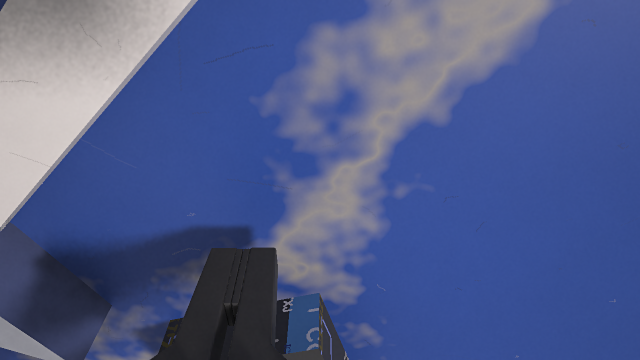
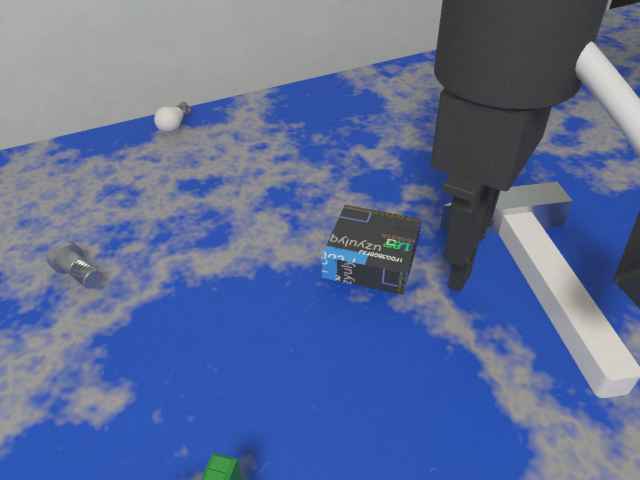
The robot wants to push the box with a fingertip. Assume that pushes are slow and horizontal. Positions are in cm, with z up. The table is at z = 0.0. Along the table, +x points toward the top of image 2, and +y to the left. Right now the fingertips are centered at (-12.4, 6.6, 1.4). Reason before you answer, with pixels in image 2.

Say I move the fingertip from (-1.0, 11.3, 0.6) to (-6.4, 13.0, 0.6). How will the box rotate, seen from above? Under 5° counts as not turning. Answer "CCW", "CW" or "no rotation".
Center of mass: (372, 247)
Path: (380, 194) to (365, 234)
Looking along the push, its line passes 1.0 cm right of the center of mass.
Pushing on the right turns it counterclockwise.
Answer: CCW
